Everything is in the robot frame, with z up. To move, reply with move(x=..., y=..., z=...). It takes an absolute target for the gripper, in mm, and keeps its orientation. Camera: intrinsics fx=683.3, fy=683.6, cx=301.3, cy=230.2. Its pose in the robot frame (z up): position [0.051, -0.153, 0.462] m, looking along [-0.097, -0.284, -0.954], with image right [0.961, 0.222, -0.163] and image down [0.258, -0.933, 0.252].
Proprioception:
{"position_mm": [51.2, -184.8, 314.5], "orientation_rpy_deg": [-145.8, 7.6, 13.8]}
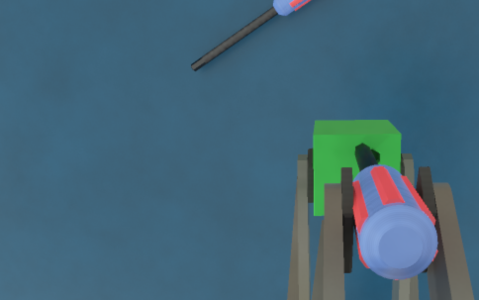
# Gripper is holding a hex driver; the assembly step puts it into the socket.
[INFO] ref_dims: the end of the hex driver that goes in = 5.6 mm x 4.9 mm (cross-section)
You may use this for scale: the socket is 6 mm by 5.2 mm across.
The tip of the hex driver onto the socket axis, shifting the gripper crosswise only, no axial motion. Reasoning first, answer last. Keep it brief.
Now at [51.2, -184.8, 314.5]
Move by [3.9, -1.7, -0.4]
x: 51.2 + 3.9 = 55.1
y: -184.8 - 1.7 = -186.5
z: 314.5 - 0.4 = 314.1
=> move(x=55.1, y=-186.5, z=314.1)
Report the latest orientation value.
[-145.8, 7.6, 13.8]
